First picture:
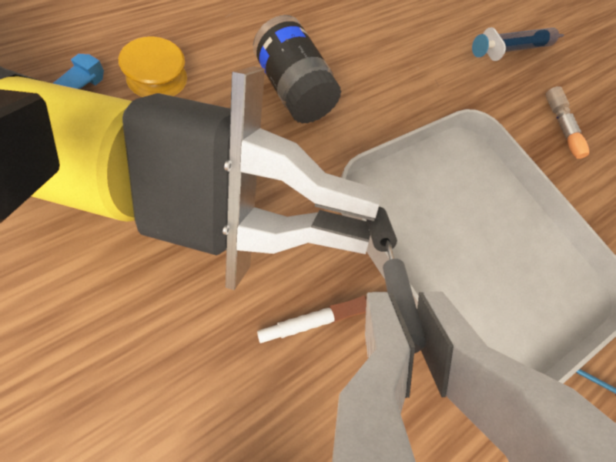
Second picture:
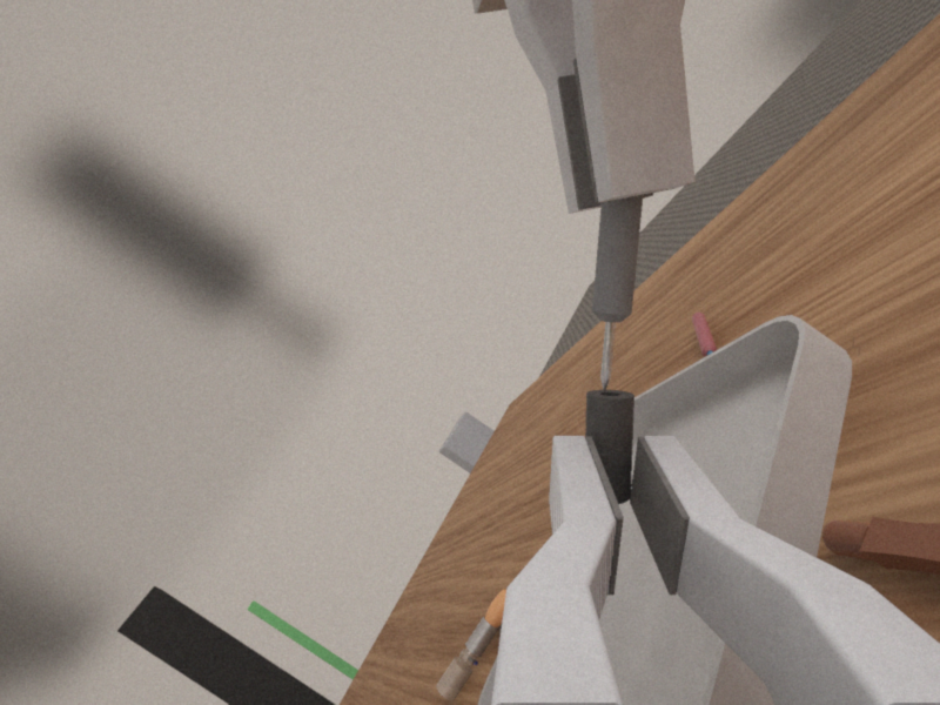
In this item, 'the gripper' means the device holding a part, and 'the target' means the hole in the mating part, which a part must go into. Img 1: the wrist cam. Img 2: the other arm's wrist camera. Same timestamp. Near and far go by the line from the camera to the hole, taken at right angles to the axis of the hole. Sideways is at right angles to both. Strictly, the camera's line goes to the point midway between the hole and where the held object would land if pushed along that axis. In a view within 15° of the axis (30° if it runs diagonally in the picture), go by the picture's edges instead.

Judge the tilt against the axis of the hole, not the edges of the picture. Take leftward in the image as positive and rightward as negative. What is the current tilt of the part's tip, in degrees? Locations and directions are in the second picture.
3°

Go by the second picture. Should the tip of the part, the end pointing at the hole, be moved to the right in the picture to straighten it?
Yes

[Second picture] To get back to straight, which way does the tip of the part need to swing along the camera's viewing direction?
Toward the camera

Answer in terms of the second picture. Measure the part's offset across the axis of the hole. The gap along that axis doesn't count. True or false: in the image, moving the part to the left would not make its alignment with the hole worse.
False

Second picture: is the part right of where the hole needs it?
no
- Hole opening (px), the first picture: [385, 242]
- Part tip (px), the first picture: [387, 240]
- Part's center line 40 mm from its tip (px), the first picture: [403, 308]
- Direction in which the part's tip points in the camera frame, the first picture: [0.04, -0.56, 0.83]
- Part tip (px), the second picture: [604, 391]
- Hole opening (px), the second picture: [610, 394]
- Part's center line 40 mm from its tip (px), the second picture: [621, 209]
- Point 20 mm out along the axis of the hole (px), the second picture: [613, 304]
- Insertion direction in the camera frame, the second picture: [0.00, 0.99, 0.12]
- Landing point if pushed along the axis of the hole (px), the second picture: [604, 393]
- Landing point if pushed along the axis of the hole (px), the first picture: [387, 239]

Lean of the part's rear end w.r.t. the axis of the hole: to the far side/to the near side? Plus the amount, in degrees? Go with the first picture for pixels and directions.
Far side, 1°
